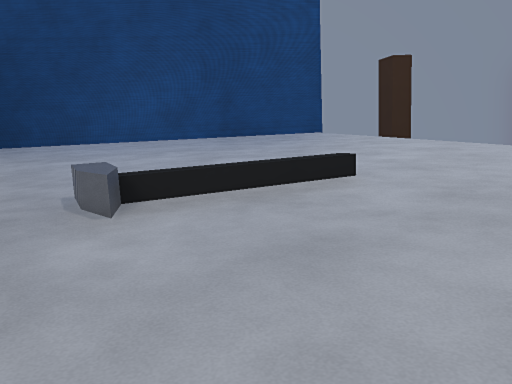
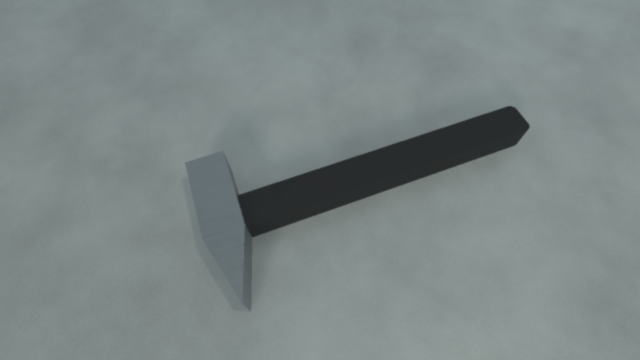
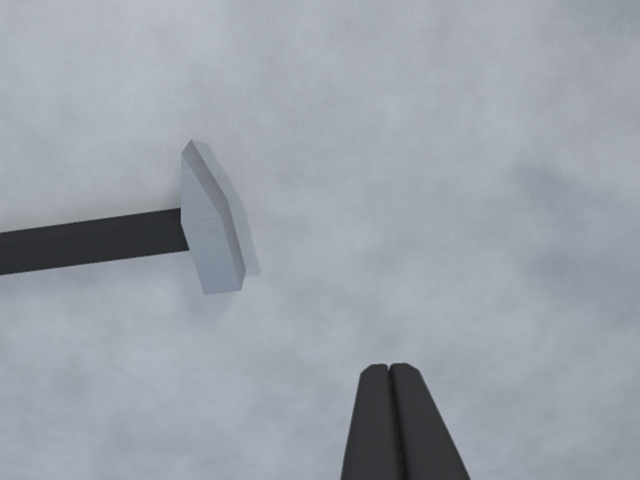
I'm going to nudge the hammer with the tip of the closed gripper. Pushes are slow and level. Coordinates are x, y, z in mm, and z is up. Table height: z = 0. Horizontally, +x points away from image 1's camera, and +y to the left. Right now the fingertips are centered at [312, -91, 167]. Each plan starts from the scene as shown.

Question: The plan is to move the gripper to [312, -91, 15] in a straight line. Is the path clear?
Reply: Yes

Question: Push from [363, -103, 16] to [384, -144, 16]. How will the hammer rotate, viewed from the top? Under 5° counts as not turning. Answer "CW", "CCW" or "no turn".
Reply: no turn

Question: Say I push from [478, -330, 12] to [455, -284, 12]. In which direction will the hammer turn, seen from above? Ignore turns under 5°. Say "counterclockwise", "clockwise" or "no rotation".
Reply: no rotation
